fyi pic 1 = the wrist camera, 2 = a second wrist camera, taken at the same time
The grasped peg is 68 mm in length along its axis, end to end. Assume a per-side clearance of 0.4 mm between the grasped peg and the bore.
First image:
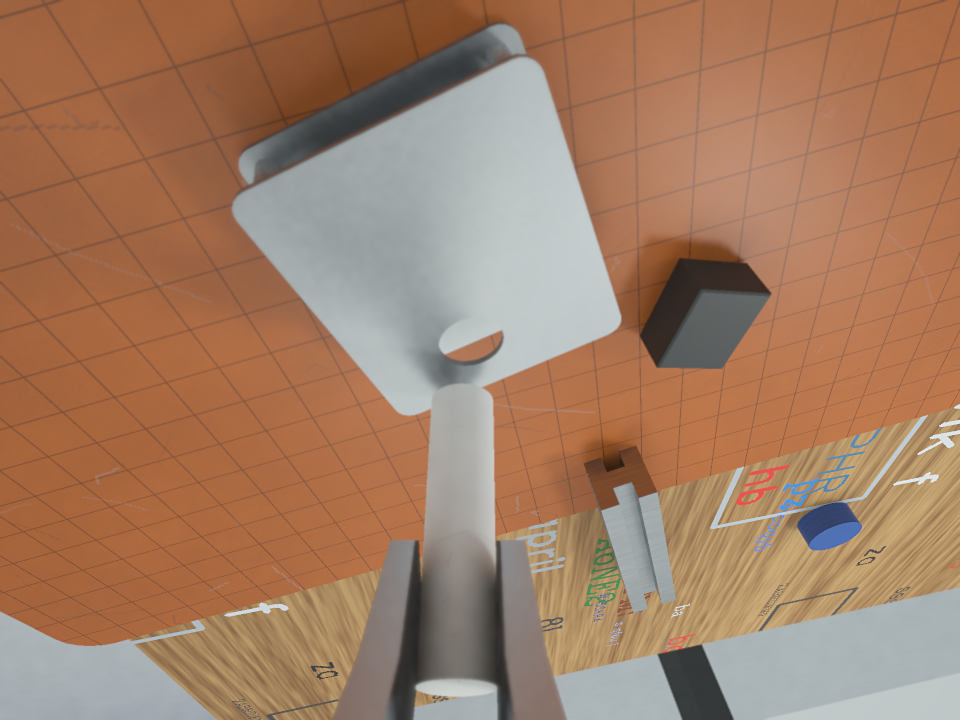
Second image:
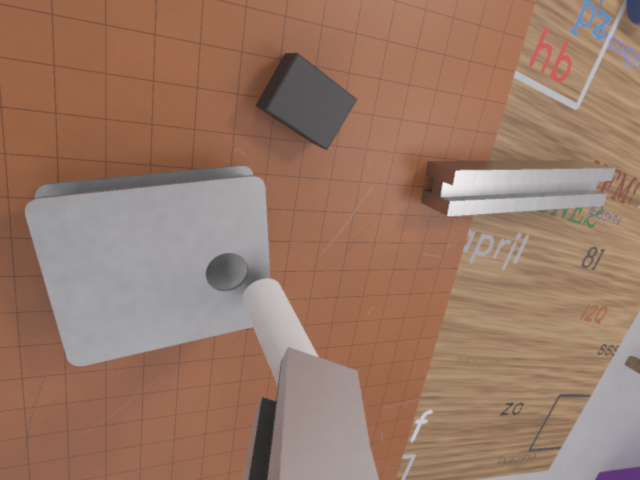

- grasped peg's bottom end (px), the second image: (262, 294)
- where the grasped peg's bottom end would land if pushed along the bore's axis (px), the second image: (257, 286)
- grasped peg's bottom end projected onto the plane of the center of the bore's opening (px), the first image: (457, 382)
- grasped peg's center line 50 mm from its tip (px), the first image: (458, 595)
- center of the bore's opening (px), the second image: (227, 272)
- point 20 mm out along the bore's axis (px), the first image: (487, 400)
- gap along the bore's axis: 7 mm
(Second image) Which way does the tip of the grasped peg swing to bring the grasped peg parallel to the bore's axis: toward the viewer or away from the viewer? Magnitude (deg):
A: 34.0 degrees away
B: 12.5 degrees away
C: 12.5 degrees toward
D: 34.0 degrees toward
B
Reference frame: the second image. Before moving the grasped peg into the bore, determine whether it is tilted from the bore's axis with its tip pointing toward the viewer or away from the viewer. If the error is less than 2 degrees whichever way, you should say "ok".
toward
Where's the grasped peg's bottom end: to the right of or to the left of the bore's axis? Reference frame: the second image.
right
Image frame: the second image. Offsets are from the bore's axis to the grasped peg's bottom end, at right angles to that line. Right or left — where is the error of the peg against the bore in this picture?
Right
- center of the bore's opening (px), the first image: (471, 342)
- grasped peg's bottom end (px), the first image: (462, 401)
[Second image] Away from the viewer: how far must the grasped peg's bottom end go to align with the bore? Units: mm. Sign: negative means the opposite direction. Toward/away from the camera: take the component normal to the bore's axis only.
-12
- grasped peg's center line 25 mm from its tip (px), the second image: (283, 339)
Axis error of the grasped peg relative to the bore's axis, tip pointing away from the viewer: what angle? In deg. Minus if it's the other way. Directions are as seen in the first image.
-4.7
